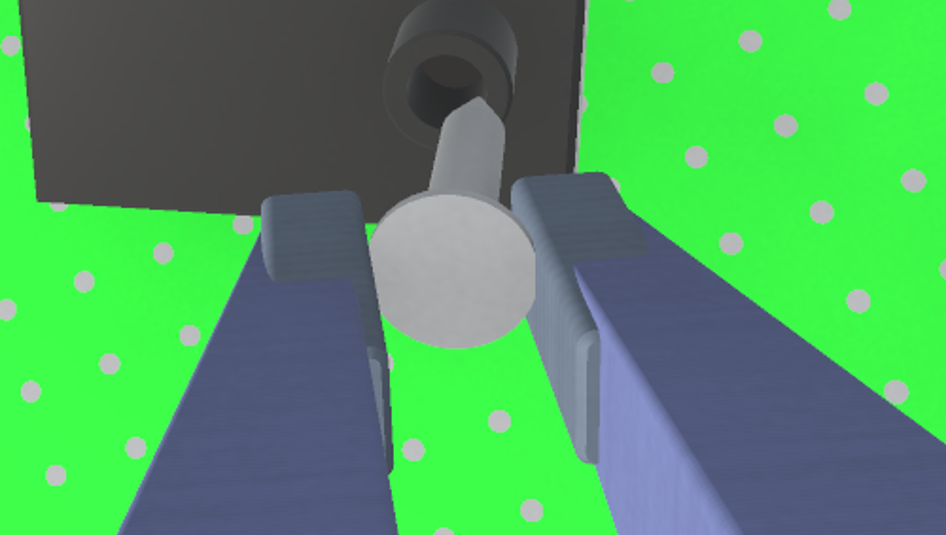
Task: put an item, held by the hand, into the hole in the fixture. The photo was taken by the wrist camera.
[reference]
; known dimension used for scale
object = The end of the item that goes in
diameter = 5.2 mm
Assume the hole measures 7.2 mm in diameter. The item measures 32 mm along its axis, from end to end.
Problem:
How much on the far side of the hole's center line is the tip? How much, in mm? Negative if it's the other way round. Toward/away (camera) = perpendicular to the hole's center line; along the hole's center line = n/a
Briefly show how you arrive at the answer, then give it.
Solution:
Tip at (478, 101), hole at (446, 92)
Gap along the axis ≈ 2.2 mm
Pushed straight in, it lands at (480, 92)
Its miss has a component of 6.7 px towards the camera
Scale that way ≈ 10.49 px/mm
Offset = 6.7 / 10.49 = 0.6 mm
Final answer: -0.6
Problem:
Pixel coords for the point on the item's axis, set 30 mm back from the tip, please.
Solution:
(453, 257)
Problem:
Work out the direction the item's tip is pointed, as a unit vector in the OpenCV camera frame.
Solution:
[0.19, -0.37, 0.91]
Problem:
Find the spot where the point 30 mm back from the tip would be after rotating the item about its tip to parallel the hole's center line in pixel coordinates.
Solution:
(453, 257)
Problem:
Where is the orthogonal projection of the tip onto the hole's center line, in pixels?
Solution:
(444, 101)
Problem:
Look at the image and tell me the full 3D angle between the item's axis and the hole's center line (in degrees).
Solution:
0°
